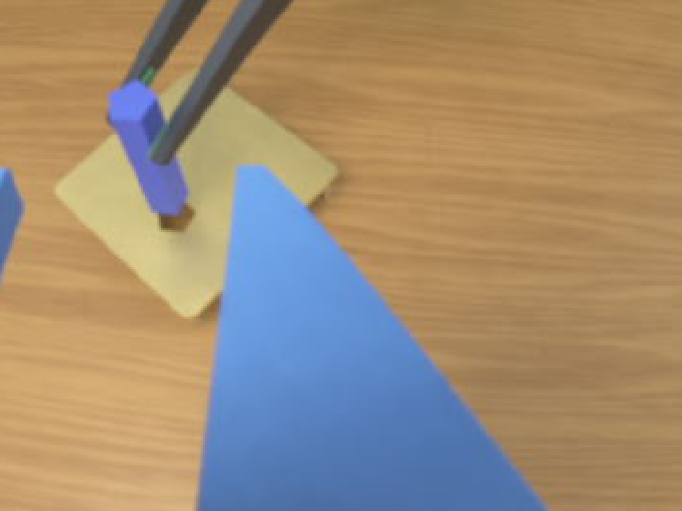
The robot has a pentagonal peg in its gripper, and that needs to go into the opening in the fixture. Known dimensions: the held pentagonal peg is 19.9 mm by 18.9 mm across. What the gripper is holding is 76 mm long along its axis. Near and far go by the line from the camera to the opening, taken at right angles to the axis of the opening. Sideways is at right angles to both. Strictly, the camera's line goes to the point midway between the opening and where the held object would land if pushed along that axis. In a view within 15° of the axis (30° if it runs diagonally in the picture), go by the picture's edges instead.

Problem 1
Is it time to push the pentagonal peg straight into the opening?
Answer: Yes. It's lined up and straight, so push it straight in.
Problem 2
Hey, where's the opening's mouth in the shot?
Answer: (175, 215)
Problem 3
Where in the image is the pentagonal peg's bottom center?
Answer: (167, 198)
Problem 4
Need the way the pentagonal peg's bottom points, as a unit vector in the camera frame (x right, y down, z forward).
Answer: [0.01, 0.47, 0.88]
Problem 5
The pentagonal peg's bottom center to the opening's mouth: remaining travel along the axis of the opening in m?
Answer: 0.0179 m
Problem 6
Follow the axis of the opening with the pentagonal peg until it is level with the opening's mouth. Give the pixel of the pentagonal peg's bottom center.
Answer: (174, 215)
